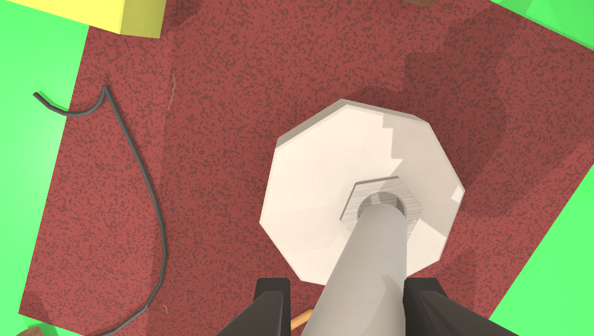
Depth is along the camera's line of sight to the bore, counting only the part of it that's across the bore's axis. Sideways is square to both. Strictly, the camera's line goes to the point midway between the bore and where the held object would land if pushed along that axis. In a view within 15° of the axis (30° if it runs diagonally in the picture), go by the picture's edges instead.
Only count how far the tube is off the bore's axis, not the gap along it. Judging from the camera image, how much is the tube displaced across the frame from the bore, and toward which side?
2.1 mm toward the left
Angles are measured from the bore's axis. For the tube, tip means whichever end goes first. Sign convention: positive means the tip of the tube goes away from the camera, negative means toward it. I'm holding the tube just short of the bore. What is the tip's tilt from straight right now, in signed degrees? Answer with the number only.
15
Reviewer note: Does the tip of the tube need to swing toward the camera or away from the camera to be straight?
The tip needs to swing 15° toward the camera.
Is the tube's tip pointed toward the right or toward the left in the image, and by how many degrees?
Toward the right, 10°
